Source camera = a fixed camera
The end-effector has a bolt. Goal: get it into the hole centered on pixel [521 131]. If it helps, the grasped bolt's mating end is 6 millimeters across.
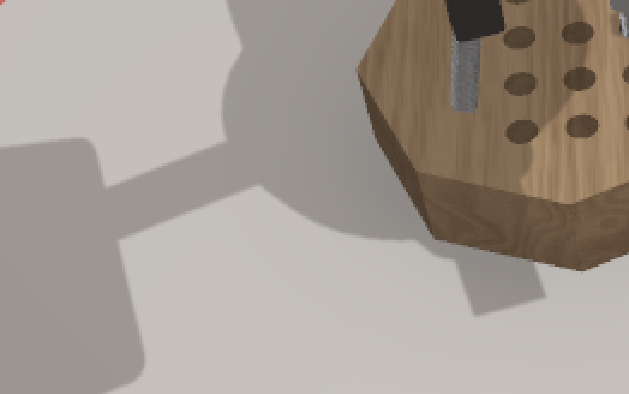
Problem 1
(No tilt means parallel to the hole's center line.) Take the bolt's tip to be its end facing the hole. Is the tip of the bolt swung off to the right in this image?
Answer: No.
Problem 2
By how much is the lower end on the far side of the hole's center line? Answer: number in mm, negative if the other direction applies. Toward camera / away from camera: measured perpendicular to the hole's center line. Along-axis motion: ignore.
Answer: -0.4
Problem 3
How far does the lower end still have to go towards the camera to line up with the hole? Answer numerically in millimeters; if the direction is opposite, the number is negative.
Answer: -0.4
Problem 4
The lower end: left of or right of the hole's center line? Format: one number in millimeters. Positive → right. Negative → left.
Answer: -10.8
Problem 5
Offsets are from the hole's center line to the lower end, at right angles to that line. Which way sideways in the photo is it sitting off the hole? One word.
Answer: left
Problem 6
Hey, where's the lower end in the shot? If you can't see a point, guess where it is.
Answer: (464, 104)
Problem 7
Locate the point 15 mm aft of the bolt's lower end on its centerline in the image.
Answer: (466, 48)
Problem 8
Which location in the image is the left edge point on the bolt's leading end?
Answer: (450, 105)
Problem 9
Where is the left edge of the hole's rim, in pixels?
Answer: (505, 134)
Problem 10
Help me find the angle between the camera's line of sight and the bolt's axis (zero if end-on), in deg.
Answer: 50°
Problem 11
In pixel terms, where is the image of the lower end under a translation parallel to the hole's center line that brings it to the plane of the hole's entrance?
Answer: (472, 142)
